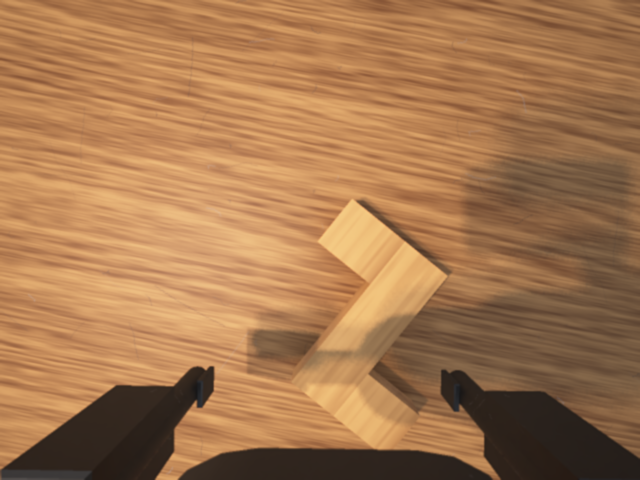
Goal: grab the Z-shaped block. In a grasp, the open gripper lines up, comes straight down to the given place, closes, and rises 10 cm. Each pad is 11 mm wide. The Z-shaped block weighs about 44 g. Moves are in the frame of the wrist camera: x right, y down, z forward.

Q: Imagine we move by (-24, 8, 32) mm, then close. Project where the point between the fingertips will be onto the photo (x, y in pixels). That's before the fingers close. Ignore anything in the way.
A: (281, 367)

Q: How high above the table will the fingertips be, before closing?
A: 10 mm

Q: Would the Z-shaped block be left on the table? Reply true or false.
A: true

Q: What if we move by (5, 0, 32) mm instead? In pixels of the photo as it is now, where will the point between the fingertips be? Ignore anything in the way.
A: (334, 352)

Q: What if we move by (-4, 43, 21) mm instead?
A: (318, 448)
